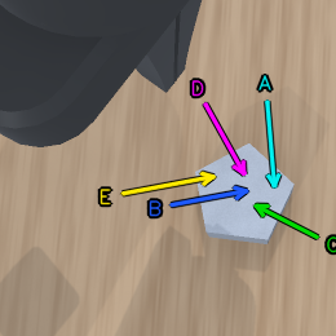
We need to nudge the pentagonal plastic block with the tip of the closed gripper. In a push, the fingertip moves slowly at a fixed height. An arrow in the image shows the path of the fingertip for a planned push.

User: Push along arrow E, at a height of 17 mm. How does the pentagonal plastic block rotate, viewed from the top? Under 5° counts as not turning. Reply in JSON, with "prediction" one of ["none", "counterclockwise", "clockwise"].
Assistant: {"prediction": "clockwise"}
